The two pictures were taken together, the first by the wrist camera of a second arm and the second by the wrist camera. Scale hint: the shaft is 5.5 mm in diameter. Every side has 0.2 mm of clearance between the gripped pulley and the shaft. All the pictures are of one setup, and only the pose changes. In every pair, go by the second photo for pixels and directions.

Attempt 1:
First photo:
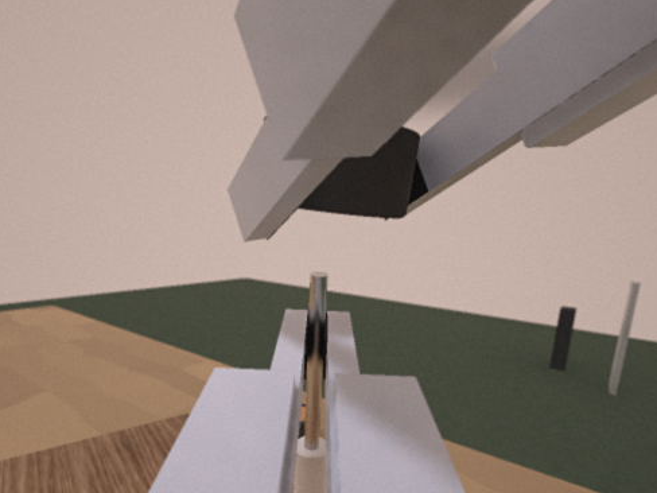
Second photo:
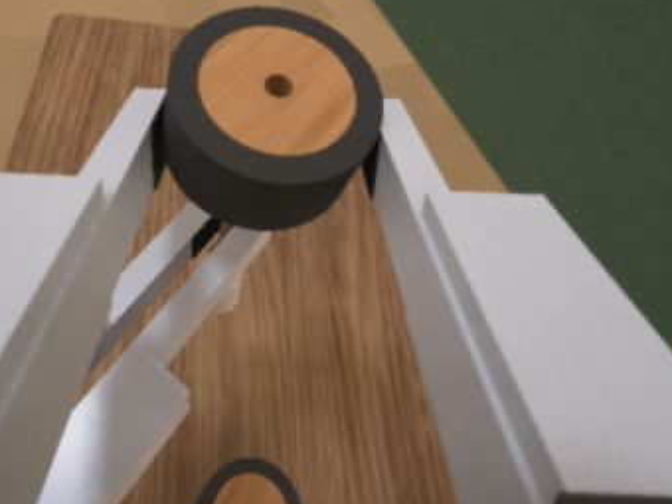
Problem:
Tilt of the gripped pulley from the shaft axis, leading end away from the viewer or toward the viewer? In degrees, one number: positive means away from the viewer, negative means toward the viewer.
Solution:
-1

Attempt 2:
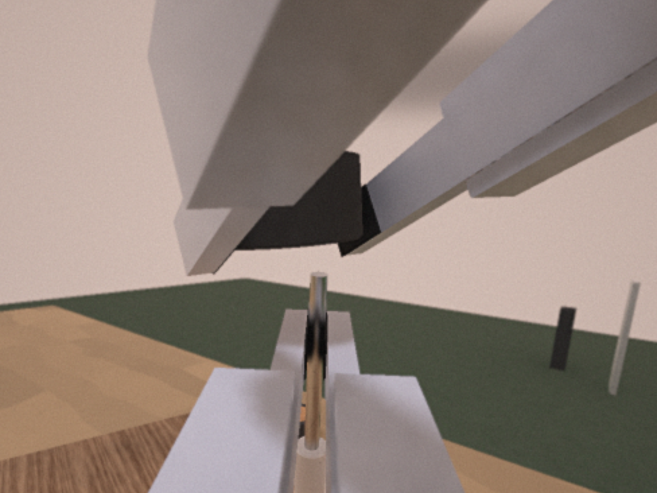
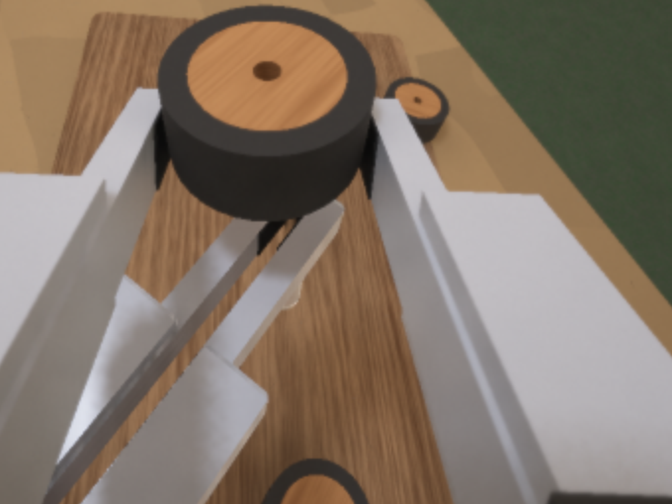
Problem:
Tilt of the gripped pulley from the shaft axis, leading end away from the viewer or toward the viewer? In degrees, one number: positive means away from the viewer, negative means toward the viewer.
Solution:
-9
